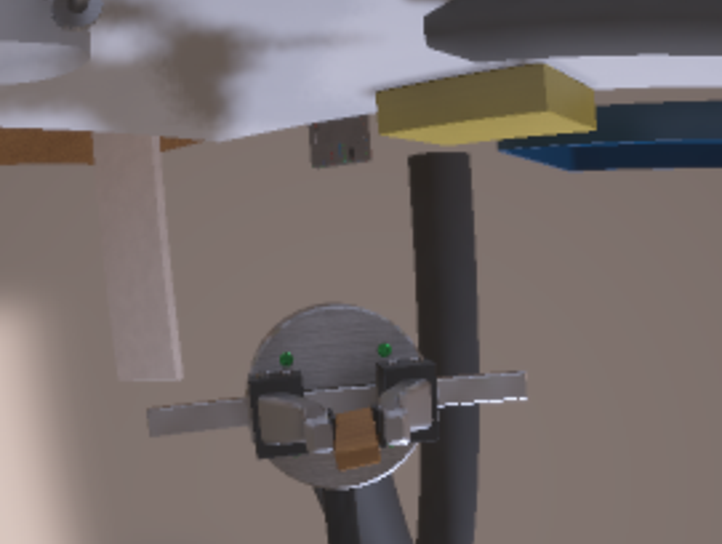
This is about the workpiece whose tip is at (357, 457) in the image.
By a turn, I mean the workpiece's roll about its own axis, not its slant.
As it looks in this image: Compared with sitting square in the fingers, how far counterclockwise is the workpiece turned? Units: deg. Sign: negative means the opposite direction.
7
